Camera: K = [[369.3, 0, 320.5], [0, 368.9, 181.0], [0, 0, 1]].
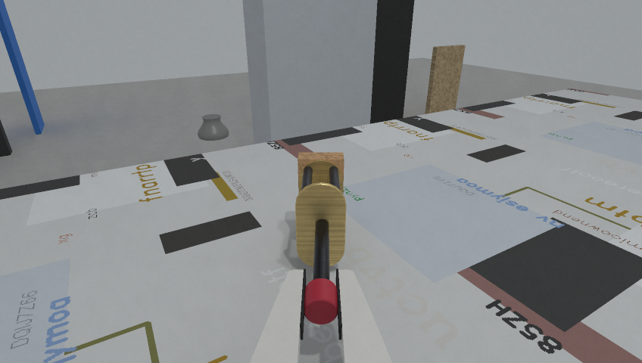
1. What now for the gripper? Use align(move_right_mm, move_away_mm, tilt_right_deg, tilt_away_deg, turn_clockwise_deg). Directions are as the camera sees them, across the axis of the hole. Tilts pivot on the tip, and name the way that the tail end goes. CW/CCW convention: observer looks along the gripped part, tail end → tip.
align(-0.1, -0.1, 0, 0, 0)
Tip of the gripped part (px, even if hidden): (322, 224)
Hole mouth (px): (322, 222)
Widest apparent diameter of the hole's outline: 14 px
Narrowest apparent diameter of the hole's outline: 12 px
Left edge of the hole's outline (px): (315, 222)
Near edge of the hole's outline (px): (322, 216)
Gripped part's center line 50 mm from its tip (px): (321, 294)
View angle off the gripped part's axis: 31.6 deg
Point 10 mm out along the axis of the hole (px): (322, 233)
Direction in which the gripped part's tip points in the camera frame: [0.01, -0.42, 0.91]
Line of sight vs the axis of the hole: 31.6 deg
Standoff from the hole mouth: 1.2 mm
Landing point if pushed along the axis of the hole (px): (322, 222)
